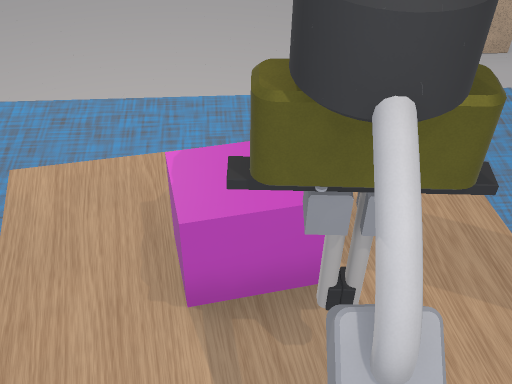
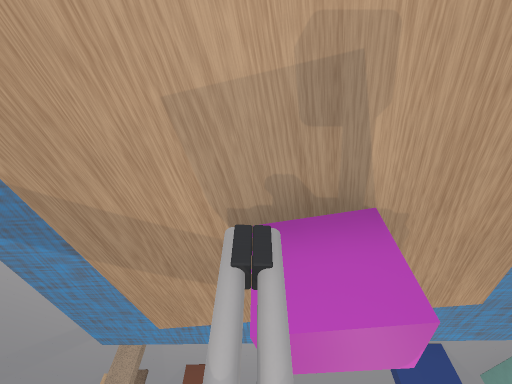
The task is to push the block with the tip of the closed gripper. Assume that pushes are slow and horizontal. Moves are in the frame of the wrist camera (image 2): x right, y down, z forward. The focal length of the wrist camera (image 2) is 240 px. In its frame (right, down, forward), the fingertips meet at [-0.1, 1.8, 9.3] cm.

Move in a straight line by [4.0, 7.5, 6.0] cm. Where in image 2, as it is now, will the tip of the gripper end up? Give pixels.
[316, 338]

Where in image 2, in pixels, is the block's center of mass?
[325, 289]

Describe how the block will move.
It slides, and turns counterclockwise by about 30° (seen from above).

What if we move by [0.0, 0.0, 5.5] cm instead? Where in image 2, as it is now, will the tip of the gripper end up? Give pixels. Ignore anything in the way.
[253, 220]

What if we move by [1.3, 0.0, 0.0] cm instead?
[285, 237]

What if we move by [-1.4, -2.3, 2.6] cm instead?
[224, 181]

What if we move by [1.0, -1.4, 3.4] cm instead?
[272, 198]

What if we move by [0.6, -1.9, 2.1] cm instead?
[266, 190]

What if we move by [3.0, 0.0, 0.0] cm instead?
[329, 237]
